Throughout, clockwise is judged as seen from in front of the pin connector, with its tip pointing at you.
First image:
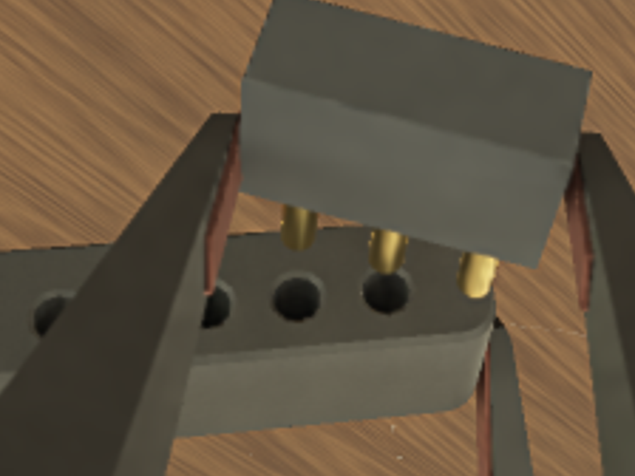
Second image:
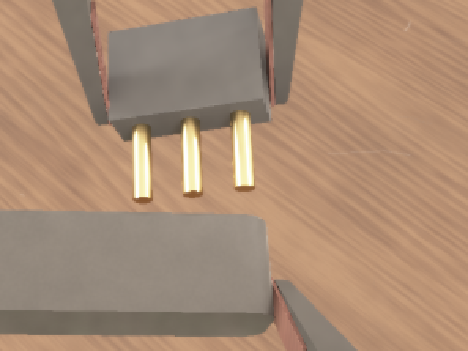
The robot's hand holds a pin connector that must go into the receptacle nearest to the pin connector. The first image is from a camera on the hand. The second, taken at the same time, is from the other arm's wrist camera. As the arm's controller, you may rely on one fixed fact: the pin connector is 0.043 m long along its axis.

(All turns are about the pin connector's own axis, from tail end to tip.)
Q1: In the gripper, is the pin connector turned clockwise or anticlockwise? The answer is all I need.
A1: Anticlockwise
